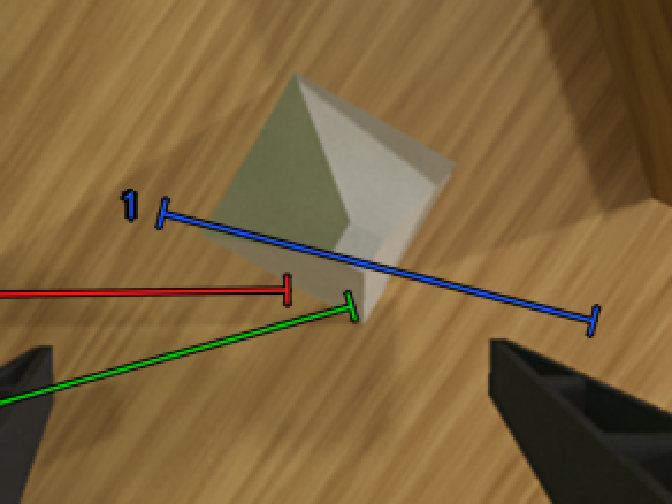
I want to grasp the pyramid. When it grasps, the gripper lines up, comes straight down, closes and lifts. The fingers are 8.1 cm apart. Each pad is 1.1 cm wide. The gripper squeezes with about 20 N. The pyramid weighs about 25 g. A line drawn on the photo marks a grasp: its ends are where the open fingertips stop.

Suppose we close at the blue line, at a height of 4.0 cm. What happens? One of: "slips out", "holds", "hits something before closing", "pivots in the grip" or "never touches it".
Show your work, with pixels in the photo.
Open fingertips: [162, 213] and [593, 321]
Way in: clear.
Between the pads: nothing. They close 0.3 cm short of it.
Answer: never touches it
